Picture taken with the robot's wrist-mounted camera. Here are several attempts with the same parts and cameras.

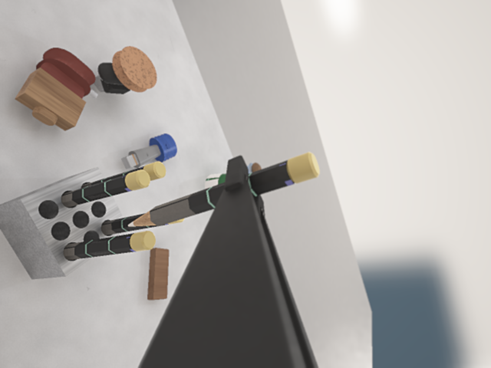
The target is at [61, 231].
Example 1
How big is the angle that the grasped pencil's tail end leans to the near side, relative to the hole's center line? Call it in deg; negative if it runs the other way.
-2
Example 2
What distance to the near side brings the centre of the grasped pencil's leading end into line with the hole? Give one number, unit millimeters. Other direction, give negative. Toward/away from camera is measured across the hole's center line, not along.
-1.5

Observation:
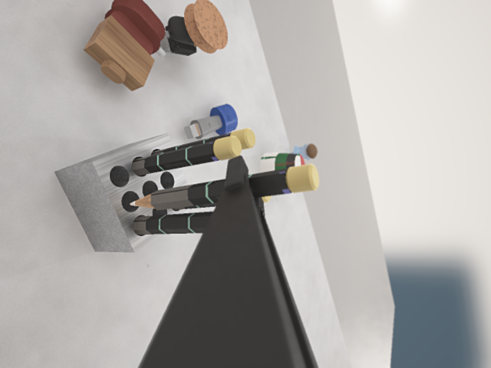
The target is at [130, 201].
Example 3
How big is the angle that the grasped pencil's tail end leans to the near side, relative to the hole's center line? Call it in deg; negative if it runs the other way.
-3
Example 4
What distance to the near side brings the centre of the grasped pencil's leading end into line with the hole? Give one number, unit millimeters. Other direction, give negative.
-2.1

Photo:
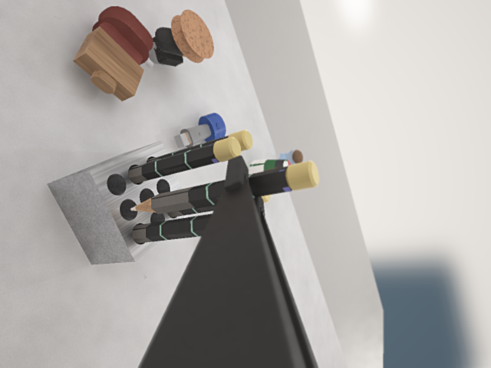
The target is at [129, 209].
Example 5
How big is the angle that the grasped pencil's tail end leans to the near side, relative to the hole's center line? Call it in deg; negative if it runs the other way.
0
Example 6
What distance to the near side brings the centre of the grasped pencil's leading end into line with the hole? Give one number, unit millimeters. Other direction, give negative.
0.0

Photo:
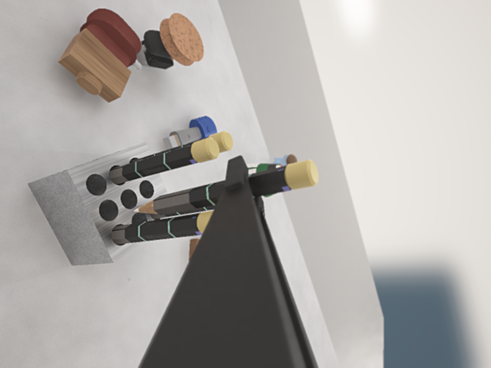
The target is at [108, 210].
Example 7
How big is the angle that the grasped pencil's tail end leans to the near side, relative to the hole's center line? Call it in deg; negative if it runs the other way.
2
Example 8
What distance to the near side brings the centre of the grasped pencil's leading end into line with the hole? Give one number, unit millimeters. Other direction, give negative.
8.1

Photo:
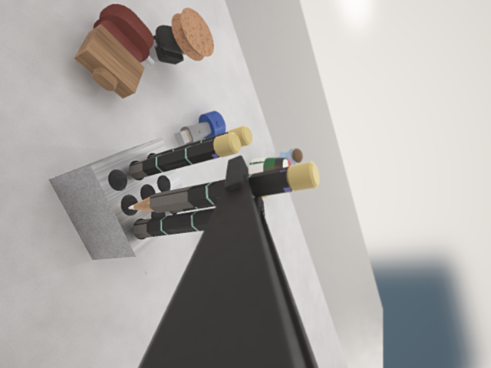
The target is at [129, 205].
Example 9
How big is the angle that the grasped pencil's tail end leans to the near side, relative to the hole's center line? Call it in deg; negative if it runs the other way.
-1
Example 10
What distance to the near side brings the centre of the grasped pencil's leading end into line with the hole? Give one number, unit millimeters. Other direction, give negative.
-3.0

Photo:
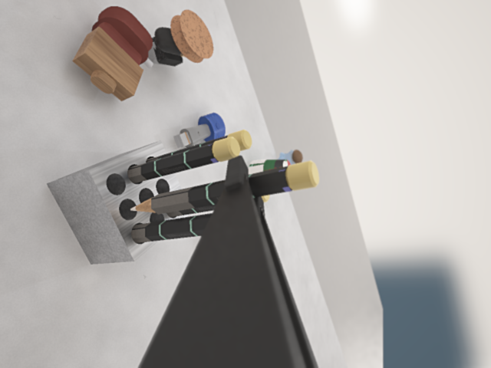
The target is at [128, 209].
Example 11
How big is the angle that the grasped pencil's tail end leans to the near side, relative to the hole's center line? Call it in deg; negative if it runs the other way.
0
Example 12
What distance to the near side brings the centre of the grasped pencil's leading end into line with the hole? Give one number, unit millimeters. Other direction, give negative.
-0.1

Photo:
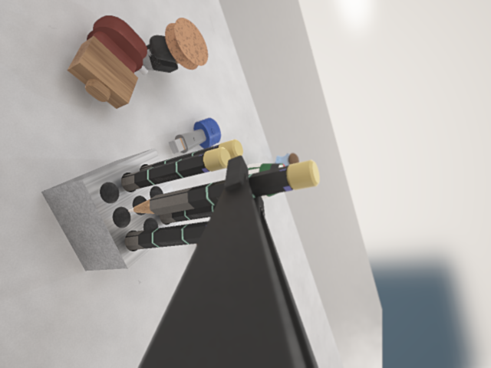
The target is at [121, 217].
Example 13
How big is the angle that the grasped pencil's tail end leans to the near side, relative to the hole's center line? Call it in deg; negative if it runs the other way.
-1
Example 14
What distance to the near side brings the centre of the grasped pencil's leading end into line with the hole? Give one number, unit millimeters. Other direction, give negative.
-1.7

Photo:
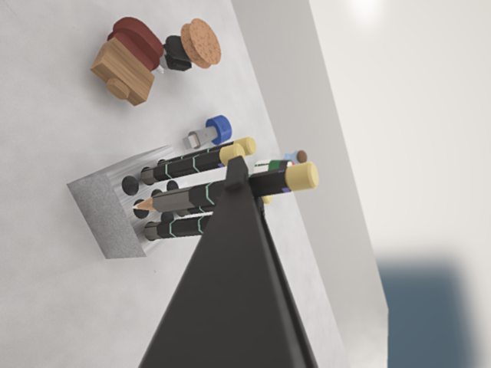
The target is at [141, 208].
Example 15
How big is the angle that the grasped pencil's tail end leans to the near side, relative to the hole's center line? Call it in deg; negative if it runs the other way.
0
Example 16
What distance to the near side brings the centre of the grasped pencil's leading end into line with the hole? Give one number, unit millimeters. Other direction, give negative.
-11.6
